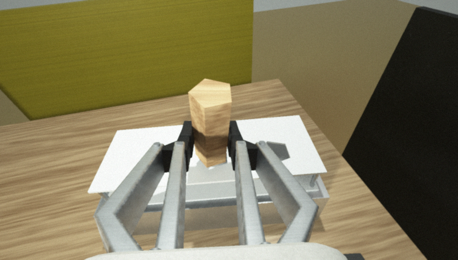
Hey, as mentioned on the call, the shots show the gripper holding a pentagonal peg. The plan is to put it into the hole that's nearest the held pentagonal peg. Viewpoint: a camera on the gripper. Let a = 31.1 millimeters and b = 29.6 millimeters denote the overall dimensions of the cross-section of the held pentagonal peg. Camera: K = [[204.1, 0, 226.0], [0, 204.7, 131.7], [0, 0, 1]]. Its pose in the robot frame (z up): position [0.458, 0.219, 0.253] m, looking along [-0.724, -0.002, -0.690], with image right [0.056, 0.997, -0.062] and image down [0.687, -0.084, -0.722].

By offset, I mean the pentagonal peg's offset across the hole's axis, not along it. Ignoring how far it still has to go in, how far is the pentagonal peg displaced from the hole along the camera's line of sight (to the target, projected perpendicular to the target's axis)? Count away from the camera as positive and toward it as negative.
-3.9 mm
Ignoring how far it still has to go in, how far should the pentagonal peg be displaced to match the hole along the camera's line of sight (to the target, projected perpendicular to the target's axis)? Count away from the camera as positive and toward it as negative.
+3.9 mm
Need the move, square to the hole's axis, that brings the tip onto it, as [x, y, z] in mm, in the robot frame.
[-4.1, 1.1, 0.0]
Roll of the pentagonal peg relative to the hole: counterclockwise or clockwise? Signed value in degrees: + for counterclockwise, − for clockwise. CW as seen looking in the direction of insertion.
0
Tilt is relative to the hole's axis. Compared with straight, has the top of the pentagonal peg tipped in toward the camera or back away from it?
It has tipped 9 degrees in toward the camera.
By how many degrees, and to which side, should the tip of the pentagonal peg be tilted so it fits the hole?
5° to the right
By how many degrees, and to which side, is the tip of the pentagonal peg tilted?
5° to the left
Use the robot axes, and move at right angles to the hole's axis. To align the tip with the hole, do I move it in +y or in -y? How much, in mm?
+y, 1.1 mm
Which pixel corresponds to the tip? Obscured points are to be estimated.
(211, 153)
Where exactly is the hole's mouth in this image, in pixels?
(214, 156)
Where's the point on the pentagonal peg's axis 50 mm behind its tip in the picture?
(211, 120)
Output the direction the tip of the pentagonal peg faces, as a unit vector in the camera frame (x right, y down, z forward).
[-0.05, 0.63, 0.78]
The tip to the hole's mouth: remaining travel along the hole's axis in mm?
9.4 mm
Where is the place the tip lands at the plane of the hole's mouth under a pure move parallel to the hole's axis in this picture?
(212, 159)
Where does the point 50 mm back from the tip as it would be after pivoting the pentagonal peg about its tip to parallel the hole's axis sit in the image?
(205, 114)
